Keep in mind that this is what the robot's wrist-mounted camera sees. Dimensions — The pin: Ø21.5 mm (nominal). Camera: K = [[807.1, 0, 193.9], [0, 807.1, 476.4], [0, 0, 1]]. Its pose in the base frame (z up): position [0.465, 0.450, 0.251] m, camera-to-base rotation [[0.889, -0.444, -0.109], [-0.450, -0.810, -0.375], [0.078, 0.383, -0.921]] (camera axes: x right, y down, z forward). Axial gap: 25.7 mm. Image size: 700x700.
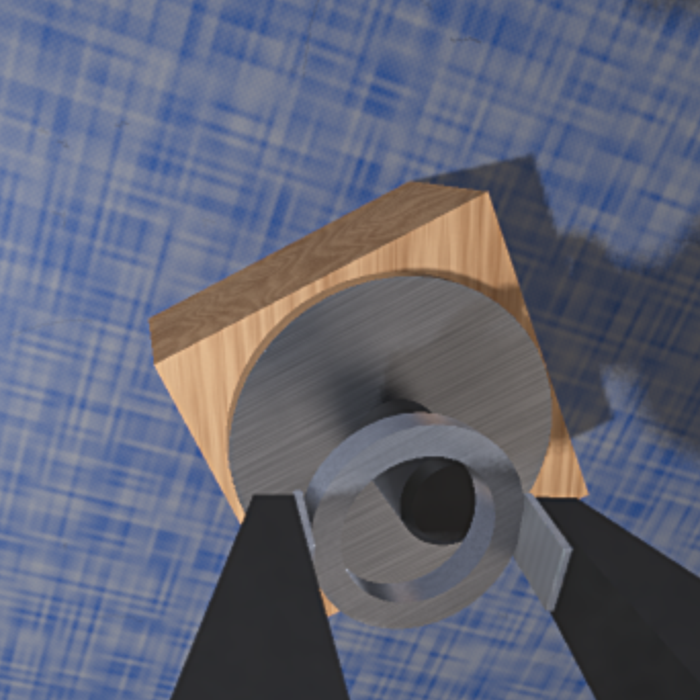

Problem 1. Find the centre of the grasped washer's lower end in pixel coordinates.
(402, 515)
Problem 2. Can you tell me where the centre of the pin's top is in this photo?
(453, 503)
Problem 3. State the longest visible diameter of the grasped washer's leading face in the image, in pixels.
219
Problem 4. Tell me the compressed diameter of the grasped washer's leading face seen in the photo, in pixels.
181
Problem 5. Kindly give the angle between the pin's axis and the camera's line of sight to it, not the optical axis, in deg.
33
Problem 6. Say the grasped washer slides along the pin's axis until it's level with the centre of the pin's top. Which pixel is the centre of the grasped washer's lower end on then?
(362, 460)
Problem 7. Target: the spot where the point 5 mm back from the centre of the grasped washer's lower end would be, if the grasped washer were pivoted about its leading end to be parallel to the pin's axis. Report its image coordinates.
(412, 528)
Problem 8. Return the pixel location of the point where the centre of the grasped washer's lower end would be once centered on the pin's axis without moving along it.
(508, 563)
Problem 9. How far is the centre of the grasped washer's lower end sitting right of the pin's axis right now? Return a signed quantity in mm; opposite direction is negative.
-20.1
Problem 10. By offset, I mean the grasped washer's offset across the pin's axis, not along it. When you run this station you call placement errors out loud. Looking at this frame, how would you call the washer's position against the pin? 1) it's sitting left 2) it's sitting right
1
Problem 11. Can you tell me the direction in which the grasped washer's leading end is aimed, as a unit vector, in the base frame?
[-0.08, 0.04, -1.00]
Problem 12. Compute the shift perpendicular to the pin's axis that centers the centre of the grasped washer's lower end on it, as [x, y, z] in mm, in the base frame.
[13.4, -18.1, 0.0]
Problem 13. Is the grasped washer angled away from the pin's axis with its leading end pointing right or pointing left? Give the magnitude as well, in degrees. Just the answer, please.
5 degrees left
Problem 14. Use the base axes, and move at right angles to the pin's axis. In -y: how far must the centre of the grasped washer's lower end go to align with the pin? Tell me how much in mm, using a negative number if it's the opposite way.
18.1
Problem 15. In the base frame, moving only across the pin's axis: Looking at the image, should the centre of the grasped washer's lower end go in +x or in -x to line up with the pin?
+x
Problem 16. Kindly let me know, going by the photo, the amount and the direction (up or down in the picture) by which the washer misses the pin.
Up, 10.1 mm
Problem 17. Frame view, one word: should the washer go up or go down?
down
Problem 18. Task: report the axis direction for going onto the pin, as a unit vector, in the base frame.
[0.00, 0.00, -1.00]
